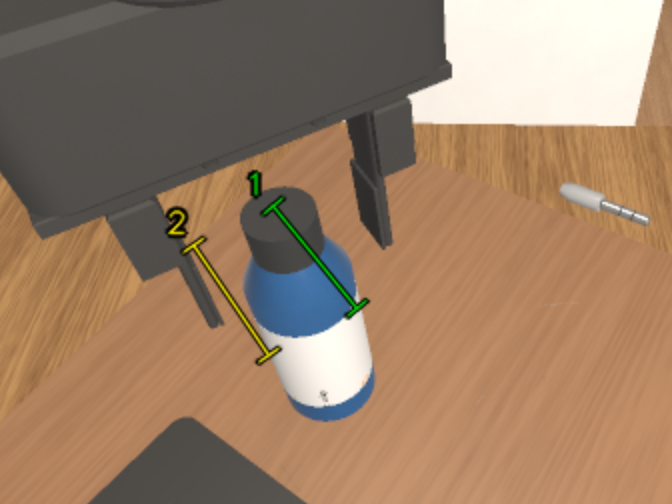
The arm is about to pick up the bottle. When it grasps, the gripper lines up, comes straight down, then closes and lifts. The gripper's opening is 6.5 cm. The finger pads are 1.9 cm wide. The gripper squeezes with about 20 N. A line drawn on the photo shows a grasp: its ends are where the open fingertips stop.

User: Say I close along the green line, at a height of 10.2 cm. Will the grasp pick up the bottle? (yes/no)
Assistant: yes
